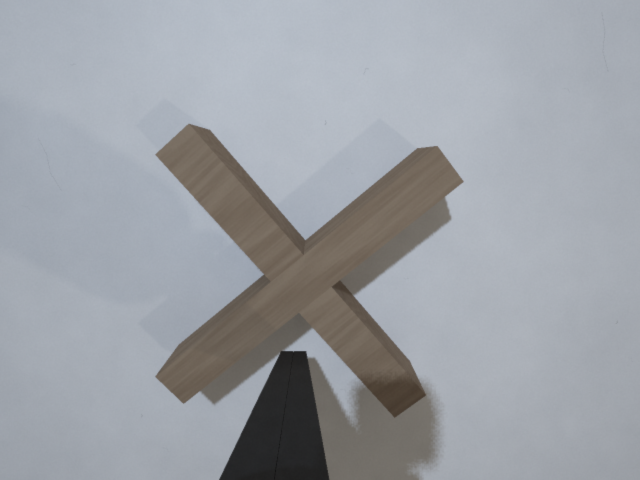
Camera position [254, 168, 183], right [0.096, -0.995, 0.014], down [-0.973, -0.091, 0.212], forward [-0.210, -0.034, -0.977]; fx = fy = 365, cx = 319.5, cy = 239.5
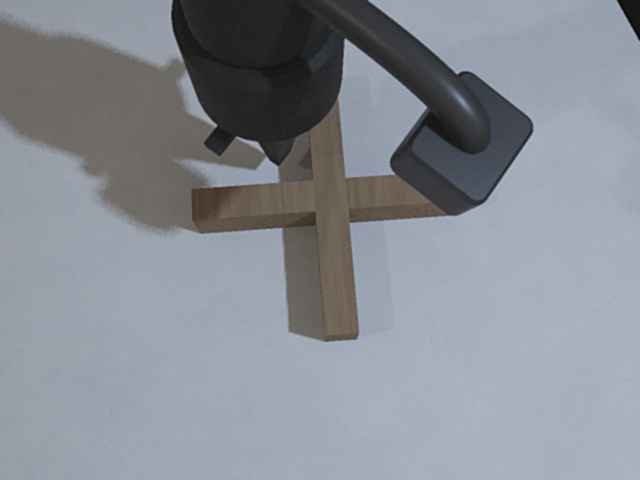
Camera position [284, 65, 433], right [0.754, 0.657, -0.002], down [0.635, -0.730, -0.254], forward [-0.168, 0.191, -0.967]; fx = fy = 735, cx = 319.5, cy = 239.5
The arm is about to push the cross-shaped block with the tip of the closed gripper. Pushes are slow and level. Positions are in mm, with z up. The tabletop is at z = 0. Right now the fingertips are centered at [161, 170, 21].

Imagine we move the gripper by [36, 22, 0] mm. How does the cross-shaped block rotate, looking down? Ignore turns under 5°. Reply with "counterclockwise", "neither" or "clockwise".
clockwise

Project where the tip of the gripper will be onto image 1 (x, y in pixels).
[253, 281]

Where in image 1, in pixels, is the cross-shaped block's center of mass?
[302, 273]
